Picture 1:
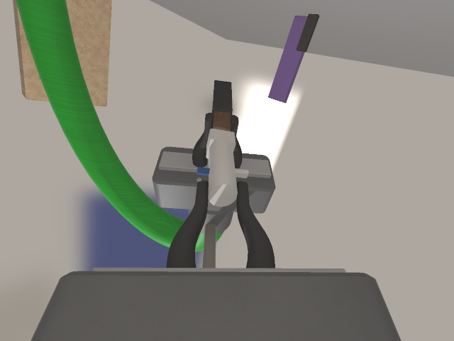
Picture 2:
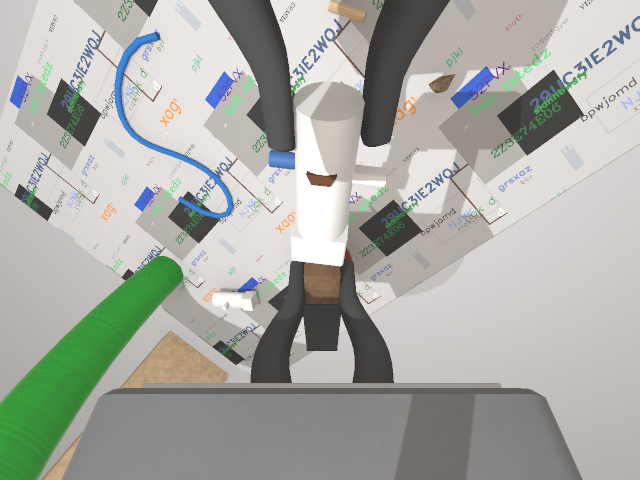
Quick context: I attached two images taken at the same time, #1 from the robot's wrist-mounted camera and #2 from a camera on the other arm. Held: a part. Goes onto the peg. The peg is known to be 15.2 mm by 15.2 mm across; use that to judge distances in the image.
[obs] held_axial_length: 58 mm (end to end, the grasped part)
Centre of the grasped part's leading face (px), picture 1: (220, 139)
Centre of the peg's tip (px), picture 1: (221, 134)
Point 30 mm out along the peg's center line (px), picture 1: (220, 158)
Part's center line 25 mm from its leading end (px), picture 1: (221, 160)
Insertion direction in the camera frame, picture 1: [-0.01, -0.74, 0.67]
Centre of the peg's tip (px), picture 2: (322, 261)
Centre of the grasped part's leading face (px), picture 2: (320, 244)
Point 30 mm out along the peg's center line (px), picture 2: (322, 211)
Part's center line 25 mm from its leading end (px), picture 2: (323, 197)
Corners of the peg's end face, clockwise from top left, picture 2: (305, 247), (339, 247), (340, 276), (303, 276)
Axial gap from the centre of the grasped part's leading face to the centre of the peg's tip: 9.3 mm
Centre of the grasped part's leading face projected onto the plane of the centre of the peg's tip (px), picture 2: (320, 257)
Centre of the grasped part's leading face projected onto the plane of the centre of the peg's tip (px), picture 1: (220, 132)

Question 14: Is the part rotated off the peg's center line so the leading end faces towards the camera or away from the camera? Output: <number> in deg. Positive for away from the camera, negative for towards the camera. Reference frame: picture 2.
-1.8

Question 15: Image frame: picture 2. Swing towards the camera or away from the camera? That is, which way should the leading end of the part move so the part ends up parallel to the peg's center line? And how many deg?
1.8 deg away

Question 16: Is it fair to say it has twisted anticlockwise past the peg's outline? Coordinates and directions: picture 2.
No

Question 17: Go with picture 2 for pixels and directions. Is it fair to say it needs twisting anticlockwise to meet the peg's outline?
Yes

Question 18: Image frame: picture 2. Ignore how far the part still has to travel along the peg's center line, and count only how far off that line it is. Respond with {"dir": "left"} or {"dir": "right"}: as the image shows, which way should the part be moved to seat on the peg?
{"dir": "right"}

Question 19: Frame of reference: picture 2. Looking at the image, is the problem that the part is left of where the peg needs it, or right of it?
It's left of it.

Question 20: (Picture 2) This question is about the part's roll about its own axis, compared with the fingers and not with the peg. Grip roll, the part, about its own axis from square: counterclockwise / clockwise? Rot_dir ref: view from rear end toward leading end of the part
Clockwise

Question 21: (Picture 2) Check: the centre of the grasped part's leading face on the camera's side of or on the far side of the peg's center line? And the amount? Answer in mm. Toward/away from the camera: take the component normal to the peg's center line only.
1.8 mm to the far side

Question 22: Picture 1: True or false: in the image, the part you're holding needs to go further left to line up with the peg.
False

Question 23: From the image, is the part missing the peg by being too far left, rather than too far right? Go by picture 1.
Yes
